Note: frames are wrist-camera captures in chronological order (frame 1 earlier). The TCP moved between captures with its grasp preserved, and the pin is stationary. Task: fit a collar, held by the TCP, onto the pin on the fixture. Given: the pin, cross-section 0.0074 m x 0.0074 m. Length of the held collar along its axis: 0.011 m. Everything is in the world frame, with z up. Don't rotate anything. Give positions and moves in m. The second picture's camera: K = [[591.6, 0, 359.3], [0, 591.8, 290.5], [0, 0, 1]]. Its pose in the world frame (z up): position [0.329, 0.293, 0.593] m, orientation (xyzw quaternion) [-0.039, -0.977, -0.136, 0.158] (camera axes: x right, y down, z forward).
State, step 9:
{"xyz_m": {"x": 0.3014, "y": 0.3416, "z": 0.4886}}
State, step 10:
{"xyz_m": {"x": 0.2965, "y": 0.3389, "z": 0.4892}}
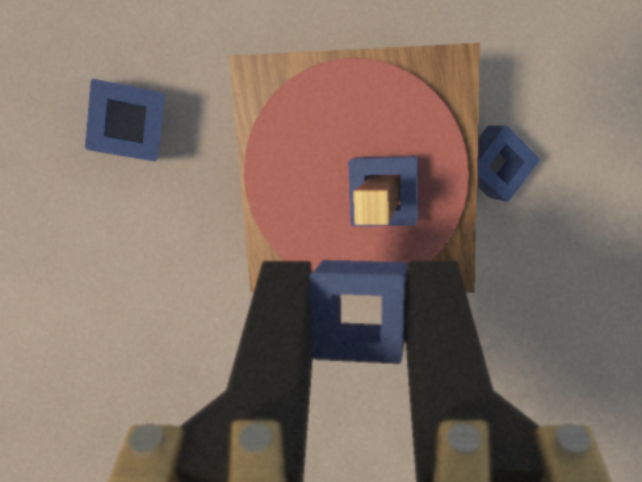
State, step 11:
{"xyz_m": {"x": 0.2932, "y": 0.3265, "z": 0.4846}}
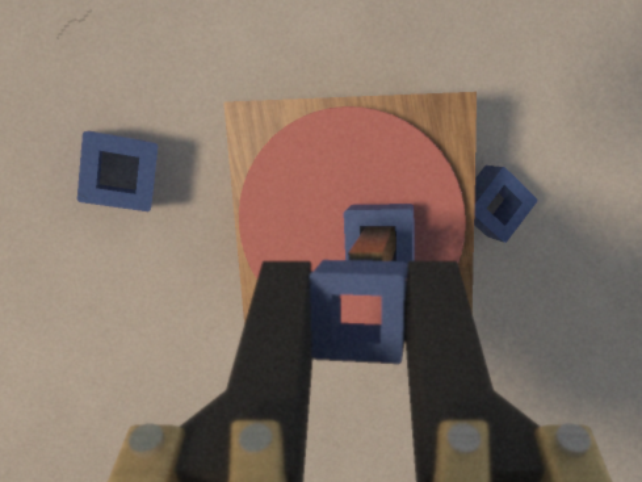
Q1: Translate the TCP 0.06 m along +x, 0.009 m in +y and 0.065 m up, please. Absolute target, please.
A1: {"x": 0.3532, "y": 0.3355, "z": 0.5496}
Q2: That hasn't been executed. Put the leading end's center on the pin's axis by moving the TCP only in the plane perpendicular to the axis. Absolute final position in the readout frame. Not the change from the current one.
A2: {"x": 0.2934, "y": 0.3214, "z": 0.4845}
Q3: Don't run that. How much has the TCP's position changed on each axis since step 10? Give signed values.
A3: {"x": -0.0033, "y": -0.0124, "z": -0.0046}
